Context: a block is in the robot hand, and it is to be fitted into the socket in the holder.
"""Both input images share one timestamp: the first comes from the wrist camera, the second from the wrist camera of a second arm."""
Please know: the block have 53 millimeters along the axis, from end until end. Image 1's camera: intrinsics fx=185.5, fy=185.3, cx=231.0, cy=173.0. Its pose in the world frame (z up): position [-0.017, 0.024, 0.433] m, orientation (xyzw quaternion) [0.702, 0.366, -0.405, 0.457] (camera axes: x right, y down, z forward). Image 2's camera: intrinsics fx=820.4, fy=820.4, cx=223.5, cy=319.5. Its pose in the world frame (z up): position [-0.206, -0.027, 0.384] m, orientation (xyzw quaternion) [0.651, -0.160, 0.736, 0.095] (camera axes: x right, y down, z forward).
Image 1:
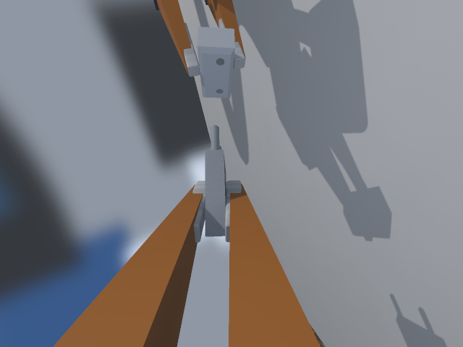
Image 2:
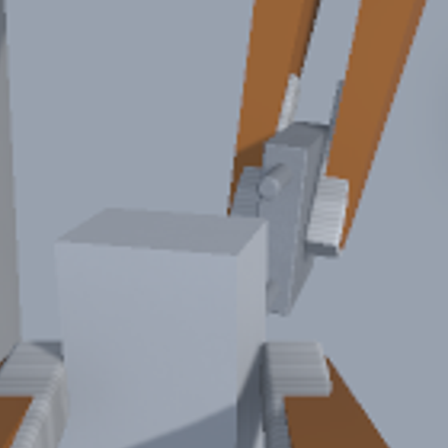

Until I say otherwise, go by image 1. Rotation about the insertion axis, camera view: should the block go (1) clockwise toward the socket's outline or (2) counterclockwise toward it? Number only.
1
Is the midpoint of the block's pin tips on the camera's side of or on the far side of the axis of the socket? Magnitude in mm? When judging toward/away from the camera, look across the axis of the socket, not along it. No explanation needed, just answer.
Camera's side, 0.2 mm
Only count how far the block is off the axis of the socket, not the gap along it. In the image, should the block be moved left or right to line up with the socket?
Right
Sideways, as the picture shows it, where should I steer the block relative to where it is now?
Further right
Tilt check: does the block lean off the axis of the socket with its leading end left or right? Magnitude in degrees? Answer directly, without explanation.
Left, 1°
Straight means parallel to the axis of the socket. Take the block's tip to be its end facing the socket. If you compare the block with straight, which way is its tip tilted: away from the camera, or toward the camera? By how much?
Toward the camera, 2 degrees
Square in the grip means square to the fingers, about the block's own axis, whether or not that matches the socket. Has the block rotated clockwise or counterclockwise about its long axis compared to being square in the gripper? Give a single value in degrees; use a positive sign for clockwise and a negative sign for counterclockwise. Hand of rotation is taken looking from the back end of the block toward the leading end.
0
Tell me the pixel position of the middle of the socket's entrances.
(220, 78)
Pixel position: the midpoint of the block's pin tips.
(216, 137)
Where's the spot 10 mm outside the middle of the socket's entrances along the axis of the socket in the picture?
(220, 90)
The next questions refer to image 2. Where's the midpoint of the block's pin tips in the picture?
(261, 252)
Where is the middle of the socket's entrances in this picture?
(176, 345)
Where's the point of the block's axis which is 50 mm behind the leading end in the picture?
(302, 197)
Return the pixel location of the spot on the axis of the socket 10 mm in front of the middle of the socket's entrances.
(197, 318)
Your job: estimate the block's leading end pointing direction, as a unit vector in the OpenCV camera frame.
[-0.24, 0.34, -0.91]
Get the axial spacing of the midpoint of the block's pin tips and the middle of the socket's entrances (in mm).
43.1 mm
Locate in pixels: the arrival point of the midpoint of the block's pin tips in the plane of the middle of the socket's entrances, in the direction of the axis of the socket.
(192, 345)
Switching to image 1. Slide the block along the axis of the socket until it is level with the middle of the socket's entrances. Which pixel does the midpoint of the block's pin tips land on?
(216, 78)
